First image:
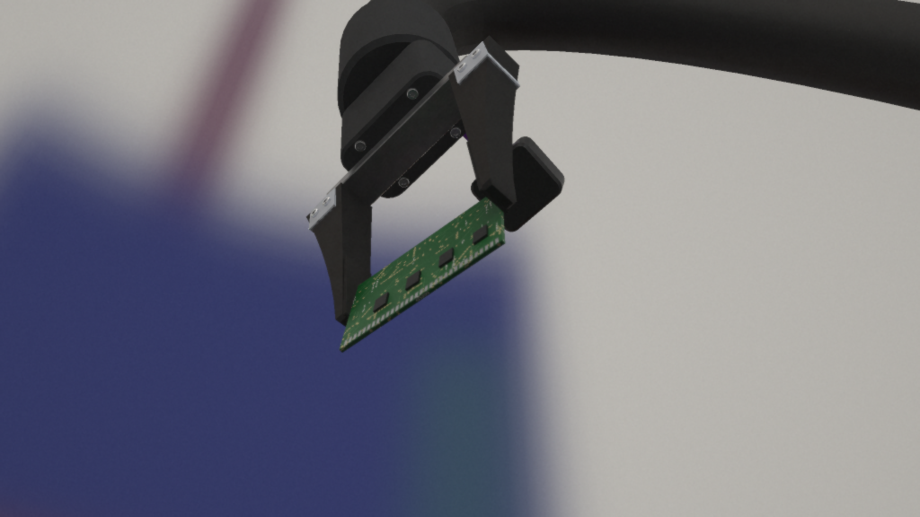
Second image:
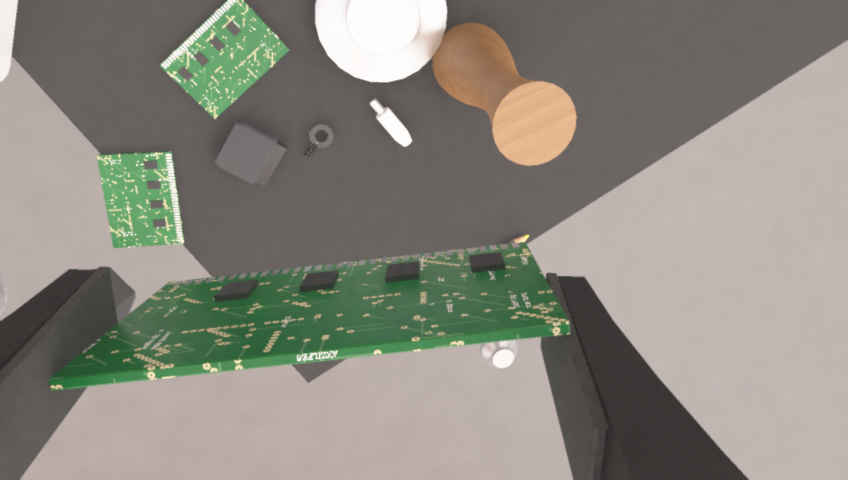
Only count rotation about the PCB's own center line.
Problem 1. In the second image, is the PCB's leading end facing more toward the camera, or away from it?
away

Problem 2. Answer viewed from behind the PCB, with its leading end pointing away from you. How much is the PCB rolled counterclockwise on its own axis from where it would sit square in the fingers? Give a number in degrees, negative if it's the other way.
7
